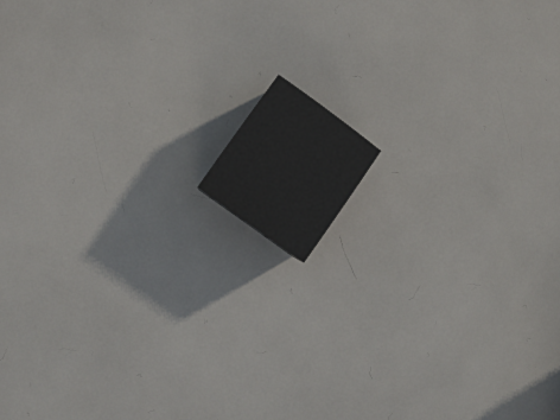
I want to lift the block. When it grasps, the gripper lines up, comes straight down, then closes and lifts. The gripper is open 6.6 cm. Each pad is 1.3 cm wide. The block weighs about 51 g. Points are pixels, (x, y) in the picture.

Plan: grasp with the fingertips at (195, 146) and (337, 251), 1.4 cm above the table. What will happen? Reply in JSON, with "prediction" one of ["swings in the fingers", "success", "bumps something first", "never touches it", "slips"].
{"prediction": "success"}
